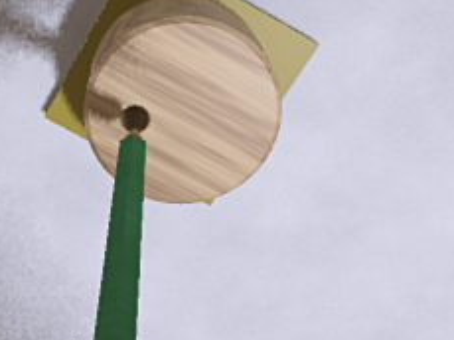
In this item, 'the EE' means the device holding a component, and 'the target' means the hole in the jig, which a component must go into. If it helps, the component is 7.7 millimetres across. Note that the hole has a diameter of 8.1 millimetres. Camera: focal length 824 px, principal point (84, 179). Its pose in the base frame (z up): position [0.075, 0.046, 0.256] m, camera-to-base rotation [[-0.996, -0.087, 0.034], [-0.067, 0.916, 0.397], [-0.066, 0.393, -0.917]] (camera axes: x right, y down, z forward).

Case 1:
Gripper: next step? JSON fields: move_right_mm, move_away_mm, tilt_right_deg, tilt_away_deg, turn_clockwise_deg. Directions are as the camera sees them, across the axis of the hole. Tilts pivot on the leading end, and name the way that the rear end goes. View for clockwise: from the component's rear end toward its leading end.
{"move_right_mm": 0.0, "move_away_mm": 0.0, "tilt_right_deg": 1, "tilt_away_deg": -1, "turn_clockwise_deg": 0}
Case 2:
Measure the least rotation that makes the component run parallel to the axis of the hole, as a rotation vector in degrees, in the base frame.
[1, -1, 0]
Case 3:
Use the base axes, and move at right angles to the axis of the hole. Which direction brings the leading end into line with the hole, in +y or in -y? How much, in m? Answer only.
0.000 m
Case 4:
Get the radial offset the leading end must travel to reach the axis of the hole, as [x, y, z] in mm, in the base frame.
[0.0, 0.0, 0.0]
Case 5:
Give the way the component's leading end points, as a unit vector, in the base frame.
[-0.02, -0.02, -1.00]
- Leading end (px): (134, 128)
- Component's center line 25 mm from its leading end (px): (131, 165)
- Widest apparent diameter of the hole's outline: 29 px
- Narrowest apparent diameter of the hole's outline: 27 px
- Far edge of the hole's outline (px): (134, 133)
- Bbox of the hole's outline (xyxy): [120, 105, 149, 133]
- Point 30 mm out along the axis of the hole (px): (133, 159)
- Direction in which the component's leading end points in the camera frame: [0.09, -0.41, 0.91]
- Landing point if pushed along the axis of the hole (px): (134, 119)
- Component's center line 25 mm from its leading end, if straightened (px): (133, 163)
